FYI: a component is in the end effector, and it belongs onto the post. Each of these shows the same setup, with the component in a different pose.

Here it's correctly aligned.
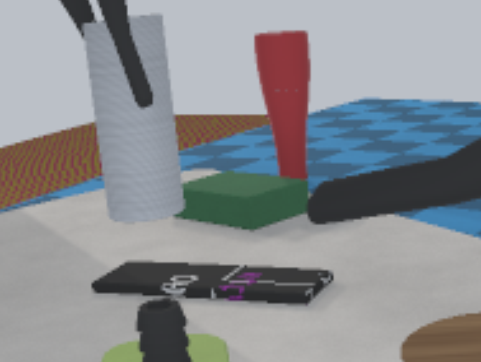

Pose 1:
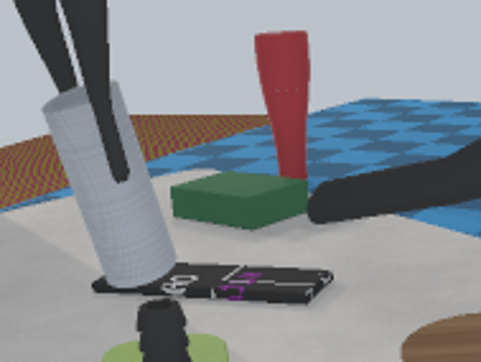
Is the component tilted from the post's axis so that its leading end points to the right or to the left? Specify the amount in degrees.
right, 10.8°

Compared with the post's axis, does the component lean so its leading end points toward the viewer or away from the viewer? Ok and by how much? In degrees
away, 9.6°

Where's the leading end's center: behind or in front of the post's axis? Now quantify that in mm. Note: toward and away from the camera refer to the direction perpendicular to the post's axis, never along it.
behind, 3.9 mm
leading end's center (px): (141, 268)

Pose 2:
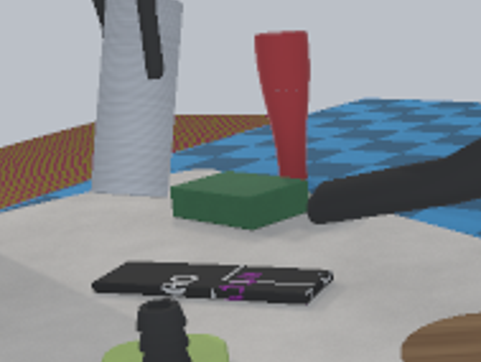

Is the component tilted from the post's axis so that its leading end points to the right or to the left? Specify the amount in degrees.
left, 11.6°

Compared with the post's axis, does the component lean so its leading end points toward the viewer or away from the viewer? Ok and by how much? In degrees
toward, 12.8°

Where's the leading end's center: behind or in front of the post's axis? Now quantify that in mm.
in front, 1.6 mm
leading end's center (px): (129, 195)

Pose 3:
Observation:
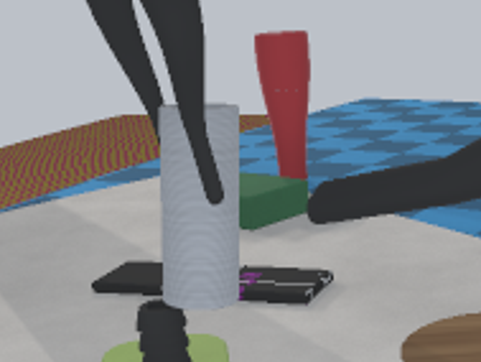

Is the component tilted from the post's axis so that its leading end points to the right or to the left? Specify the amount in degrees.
left, 5.8°

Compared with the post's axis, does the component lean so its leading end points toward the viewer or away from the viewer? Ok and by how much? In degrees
toward, 1.9°

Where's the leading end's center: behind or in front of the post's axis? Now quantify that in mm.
in front, 4.5 mm
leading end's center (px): (200, 299)

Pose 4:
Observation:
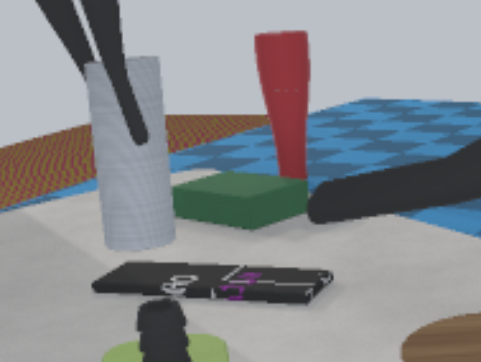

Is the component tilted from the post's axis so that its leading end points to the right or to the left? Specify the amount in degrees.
left, 1.4°

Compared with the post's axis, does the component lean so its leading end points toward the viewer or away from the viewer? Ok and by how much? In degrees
toward, 0.9°

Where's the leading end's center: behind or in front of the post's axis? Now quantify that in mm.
behind, 14.3 mm
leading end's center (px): (140, 242)

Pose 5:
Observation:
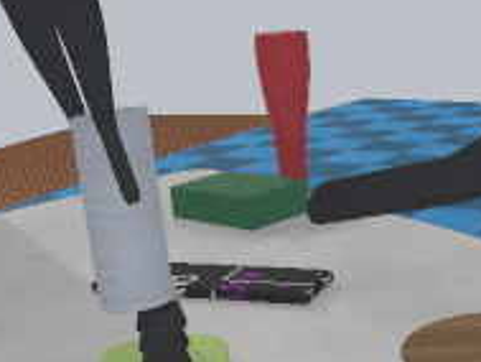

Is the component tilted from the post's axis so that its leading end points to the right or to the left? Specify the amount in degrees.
right, 0.8°

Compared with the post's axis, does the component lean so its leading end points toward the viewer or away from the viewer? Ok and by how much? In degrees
toward, 3.4°

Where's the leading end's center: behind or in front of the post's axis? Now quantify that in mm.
in front, 1.8 mm
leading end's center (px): (137, 301)

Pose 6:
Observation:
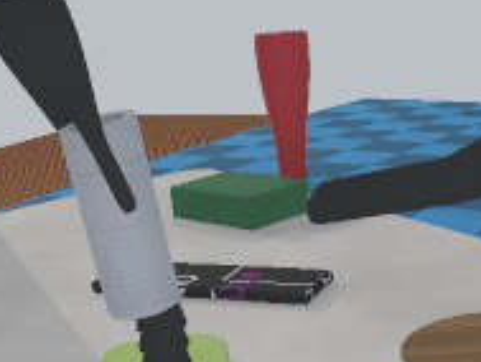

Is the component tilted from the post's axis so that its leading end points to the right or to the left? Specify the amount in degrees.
right, 6.4°

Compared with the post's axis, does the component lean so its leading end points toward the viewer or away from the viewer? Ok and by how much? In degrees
away, 3.1°

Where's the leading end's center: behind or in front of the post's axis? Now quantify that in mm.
in front, 1.0 mm
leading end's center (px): (144, 303)

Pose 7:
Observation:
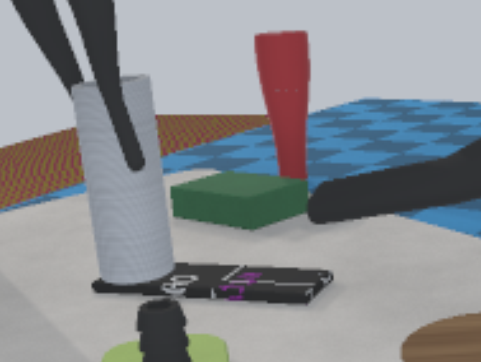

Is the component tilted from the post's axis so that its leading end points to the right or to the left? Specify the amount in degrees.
right, 0.5°

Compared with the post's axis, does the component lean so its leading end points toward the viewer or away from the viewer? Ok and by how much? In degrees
away, 1.4°

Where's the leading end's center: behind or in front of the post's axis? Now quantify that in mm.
in front, 0.9 mm
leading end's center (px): (137, 271)
